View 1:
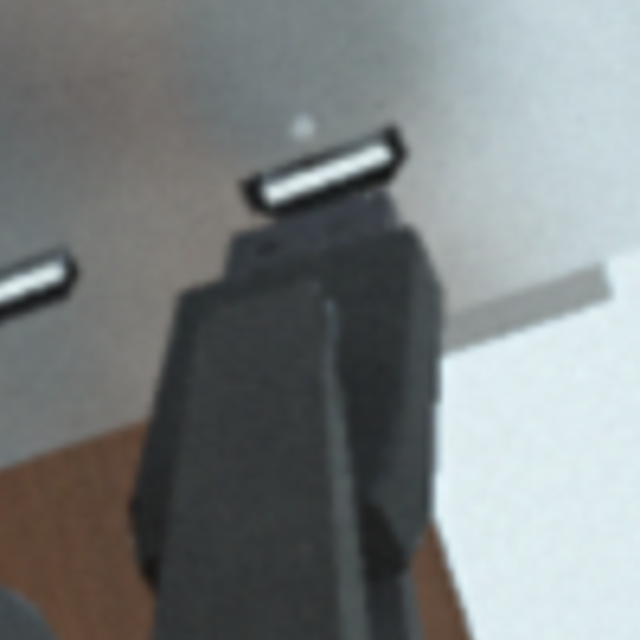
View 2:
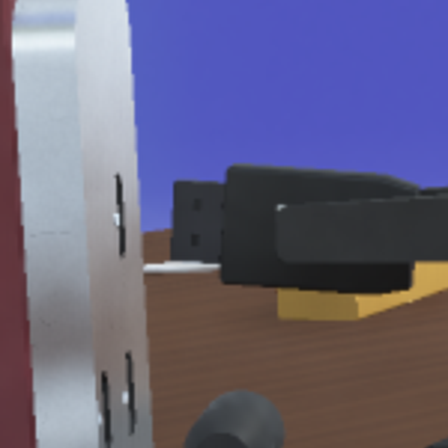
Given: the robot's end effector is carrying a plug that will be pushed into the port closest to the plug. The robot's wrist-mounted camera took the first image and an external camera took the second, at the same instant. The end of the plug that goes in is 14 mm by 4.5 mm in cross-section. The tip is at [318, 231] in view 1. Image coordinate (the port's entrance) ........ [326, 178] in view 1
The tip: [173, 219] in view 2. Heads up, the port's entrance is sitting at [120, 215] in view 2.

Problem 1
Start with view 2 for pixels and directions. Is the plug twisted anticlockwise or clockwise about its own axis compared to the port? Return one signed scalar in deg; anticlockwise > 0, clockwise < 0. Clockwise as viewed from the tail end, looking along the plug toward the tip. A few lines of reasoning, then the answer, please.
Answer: Across its tip, its midline runs from [171, 259] to [176, 178]
Matched to the port, that would run from [171, 259] to [176, 178]
So it's rolled about 0°
Answer: 0

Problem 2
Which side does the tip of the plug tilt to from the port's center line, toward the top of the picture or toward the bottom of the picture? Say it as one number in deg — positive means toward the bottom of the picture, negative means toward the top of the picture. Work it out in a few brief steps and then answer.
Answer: Tip at [173, 219]
10 mm back along its center line: [231, 223]
If it were straight, that would be at [231, 217]
The difference has a component of 6.3 px toward the bottom of the picture
At about 5.81 px/mm, that's 6.3 / 5.81 = 1.1 mm
Its tail end leans asin(1.1 / 10) = 6° that way, so its tip points toward the top of the picture
Answer: -6
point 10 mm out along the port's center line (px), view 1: [330, 235]
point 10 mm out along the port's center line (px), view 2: [177, 213]
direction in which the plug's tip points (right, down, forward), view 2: [-0.98, -0.08, 0.17]
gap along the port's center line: 9.3 mm
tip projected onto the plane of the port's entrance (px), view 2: [120, 220]
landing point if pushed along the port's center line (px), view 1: [316, 178]
